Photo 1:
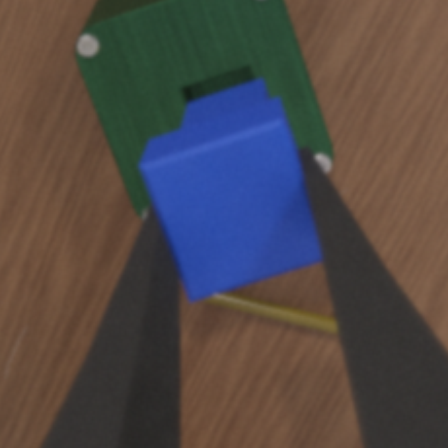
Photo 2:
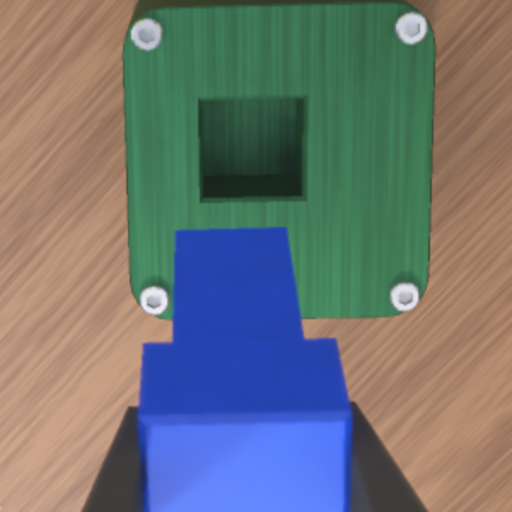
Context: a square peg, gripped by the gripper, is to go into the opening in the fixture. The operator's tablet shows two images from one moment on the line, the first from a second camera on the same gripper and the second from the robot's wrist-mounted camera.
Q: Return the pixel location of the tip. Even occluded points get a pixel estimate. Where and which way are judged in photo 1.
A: [238, 126]
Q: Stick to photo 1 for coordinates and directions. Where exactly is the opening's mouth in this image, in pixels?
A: [226, 110]
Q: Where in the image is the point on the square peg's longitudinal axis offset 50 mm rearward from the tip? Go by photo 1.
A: [236, 180]
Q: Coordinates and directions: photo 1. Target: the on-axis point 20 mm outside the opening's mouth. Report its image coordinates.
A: [227, 133]
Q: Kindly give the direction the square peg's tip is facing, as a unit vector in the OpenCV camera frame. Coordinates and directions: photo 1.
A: [0.08, -0.13, 0.99]
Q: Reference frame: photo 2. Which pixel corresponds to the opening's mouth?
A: [252, 149]
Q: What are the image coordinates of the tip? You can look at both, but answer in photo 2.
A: [231, 277]
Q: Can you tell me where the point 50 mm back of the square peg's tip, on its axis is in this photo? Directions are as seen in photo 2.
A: [240, 419]
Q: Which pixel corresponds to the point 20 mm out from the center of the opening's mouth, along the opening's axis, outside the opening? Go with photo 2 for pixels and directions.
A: [257, 171]
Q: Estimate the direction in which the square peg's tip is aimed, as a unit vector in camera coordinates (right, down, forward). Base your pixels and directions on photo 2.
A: [0.04, -0.39, 0.92]
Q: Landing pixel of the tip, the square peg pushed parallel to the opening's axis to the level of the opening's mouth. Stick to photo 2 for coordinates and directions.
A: [225, 204]
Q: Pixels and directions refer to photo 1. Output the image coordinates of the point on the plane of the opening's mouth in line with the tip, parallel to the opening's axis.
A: [232, 69]
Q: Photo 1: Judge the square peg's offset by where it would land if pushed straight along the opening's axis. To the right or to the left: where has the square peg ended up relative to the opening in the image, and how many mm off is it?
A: To the right, 3.0 mm
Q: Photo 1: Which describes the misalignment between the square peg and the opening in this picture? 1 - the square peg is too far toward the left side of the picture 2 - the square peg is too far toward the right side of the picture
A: 2
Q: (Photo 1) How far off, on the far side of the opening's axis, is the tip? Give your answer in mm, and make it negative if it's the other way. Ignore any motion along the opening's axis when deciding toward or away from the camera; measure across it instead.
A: -13.3
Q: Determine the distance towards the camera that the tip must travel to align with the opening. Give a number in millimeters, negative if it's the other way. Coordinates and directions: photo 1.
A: -13.3
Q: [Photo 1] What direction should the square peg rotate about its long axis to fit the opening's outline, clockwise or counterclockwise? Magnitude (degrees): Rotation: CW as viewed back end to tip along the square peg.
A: clockwise, 1°
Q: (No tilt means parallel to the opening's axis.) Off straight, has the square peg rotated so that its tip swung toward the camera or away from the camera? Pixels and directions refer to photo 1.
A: Away from the camera
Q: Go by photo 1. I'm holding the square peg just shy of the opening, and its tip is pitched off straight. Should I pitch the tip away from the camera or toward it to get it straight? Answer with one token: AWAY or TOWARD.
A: TOWARD
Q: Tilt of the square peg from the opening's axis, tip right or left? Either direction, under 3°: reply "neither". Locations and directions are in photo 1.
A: neither
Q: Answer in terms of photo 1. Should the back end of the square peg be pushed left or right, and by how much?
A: Right, 2°
